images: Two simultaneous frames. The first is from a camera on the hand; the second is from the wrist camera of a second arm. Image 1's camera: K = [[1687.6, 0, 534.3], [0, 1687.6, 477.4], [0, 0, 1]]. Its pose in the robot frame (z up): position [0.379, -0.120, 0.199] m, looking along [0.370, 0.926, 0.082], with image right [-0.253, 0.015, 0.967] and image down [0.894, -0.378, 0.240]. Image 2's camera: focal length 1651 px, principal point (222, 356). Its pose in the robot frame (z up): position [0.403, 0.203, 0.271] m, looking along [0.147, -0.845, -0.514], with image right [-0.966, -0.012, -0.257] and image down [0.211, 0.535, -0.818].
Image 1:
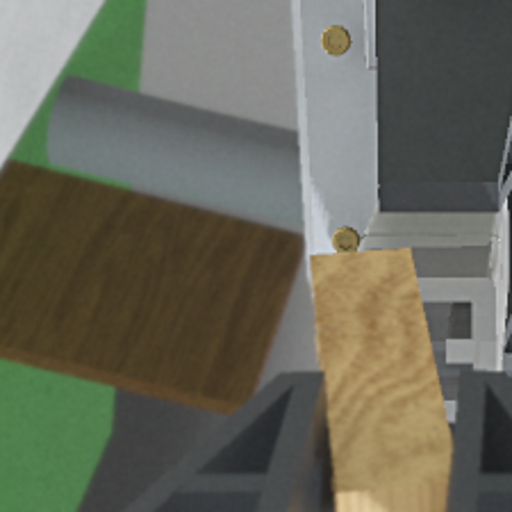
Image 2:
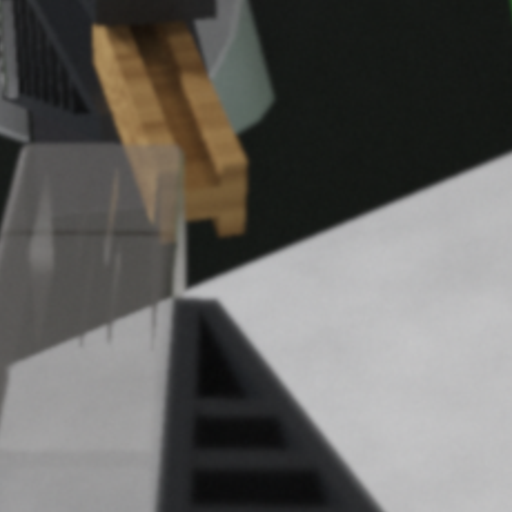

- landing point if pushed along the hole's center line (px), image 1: (373, 263)
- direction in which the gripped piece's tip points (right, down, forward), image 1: [-0.16, -0.60, 0.79]
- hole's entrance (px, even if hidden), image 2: (105, 216)
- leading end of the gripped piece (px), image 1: (362, 294)
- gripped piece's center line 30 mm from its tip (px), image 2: (144, 58)

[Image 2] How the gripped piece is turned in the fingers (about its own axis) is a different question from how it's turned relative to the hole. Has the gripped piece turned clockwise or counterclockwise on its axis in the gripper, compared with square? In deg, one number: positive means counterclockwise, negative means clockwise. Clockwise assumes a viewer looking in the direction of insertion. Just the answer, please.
-1
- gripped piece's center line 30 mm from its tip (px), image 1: (391, 476)
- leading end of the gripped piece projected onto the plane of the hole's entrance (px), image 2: (200, 256)

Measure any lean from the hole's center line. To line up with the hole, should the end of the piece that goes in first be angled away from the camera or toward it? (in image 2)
toward

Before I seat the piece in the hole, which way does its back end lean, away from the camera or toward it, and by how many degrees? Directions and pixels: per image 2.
Toward the camera, by 9 degrees.
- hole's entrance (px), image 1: (420, 351)
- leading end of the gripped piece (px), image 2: (202, 203)

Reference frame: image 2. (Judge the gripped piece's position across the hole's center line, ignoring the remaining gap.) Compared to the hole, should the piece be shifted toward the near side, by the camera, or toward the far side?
Toward the near side, 3.6 mm.

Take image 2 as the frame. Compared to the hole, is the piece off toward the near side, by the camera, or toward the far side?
Toward the far side, 3.6 mm.
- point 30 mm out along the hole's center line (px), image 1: (397, 454)

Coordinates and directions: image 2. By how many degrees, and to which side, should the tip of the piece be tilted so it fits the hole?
16° to the left
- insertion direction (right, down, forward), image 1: [0.01, -0.38, 0.93]

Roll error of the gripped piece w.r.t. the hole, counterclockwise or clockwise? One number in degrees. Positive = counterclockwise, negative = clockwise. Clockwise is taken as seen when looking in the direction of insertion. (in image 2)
0

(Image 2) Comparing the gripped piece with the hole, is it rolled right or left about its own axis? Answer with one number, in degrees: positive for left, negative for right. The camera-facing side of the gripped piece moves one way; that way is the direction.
0
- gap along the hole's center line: 11.8 mm
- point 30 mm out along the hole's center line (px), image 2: (123, 96)

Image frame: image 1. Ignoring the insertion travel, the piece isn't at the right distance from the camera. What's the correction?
Move it farther from the camera.
